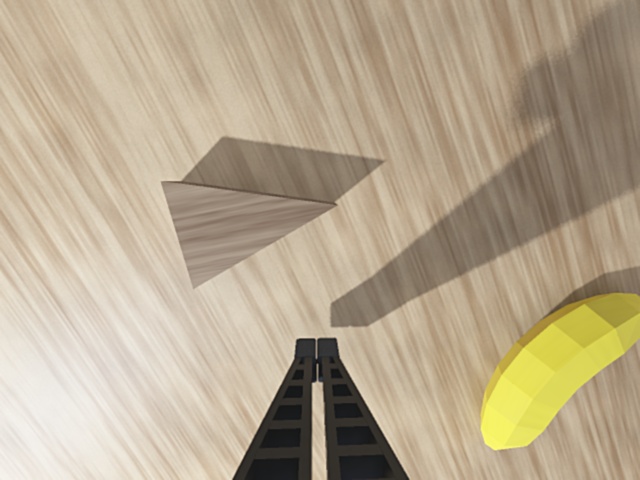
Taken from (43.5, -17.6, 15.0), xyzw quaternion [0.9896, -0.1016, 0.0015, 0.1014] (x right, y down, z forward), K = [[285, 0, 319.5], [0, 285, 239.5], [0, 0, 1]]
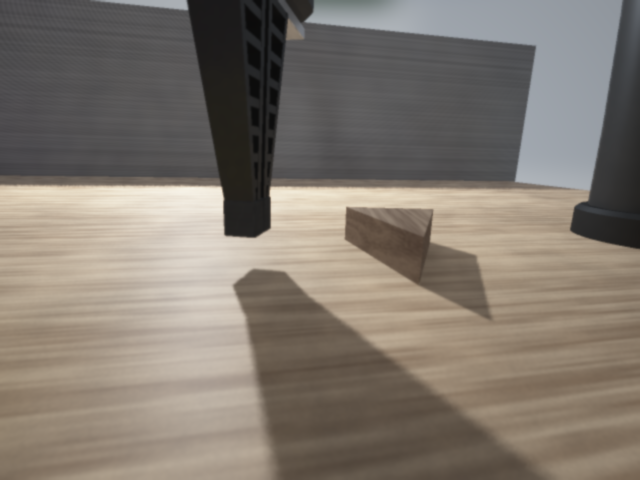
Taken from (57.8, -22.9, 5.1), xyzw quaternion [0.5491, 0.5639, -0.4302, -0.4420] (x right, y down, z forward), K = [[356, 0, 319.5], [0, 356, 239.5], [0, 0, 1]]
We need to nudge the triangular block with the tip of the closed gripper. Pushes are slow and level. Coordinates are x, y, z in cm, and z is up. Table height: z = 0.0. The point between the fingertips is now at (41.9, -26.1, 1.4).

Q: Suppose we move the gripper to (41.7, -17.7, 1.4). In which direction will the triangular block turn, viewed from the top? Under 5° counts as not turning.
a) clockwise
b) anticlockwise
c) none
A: b
